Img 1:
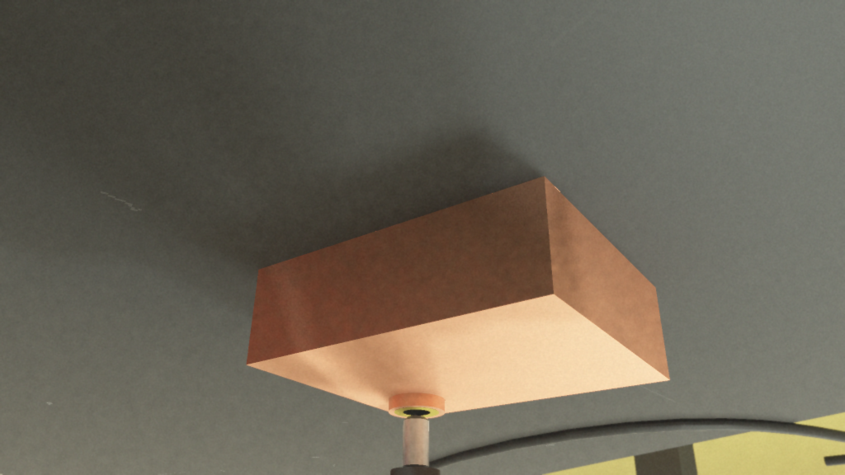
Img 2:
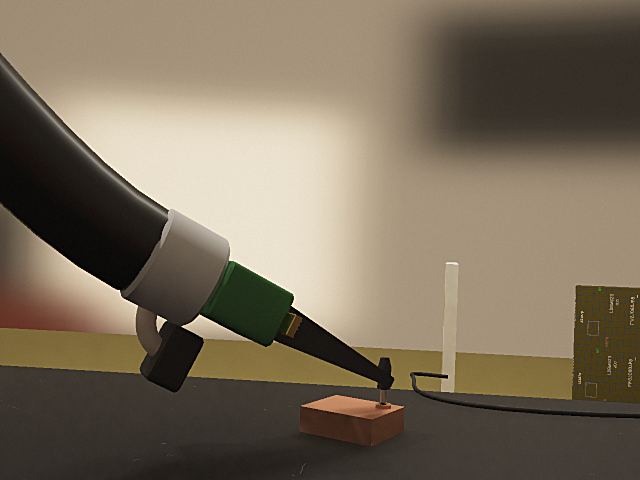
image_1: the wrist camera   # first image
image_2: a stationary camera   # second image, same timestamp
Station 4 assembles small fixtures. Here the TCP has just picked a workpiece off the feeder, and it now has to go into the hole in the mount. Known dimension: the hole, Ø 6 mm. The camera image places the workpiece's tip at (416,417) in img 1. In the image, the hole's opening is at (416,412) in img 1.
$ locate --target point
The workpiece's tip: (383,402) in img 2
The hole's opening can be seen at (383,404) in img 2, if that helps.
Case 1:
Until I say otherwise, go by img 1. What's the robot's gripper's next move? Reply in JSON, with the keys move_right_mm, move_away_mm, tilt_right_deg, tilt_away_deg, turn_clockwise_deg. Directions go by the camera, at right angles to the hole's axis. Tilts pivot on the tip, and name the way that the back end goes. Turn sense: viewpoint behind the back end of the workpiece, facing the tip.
{"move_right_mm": 0.1, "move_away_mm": 0.0, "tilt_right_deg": 0, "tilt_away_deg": 0, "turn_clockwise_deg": 0}

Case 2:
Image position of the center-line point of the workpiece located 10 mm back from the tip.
(415,465)

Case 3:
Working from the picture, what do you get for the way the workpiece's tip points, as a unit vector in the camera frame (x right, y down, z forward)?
[0.01, -0.89, 0.46]

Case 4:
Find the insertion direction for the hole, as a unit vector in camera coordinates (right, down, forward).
[0.01, -0.89, 0.46]

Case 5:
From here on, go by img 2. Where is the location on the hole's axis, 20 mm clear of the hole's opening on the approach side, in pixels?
(384,378)

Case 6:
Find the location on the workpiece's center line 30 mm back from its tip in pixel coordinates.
(384,363)

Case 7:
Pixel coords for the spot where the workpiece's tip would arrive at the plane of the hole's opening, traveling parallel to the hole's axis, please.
(383,404)

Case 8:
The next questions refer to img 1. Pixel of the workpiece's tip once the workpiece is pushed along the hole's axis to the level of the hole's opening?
(416,412)
